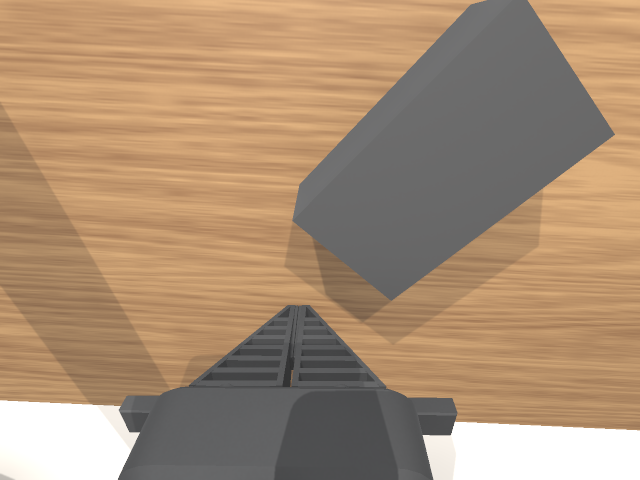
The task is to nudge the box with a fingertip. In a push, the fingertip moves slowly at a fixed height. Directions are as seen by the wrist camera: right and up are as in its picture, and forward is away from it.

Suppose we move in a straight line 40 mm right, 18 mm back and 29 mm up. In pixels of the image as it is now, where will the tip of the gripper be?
(397, 247)

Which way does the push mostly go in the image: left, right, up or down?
right

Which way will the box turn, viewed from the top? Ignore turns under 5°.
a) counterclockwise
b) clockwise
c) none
a

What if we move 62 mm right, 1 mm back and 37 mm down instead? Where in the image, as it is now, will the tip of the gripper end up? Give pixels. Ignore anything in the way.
(438, 394)
